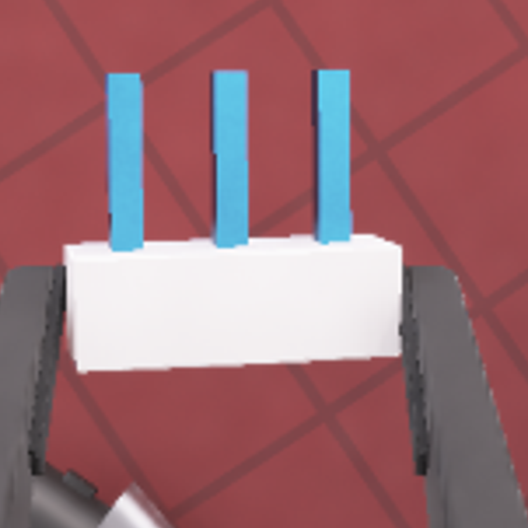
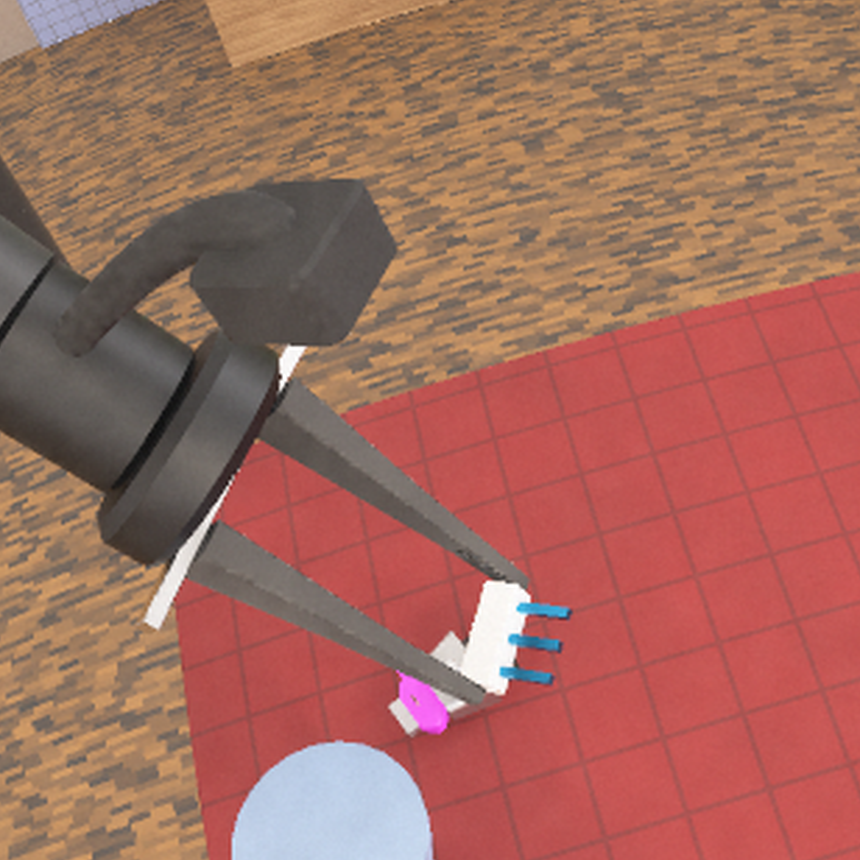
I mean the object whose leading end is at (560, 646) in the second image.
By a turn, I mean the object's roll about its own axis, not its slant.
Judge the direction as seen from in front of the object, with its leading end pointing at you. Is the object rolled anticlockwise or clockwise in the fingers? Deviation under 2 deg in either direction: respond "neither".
Anticlockwise

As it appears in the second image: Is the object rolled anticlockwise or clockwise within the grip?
Anticlockwise
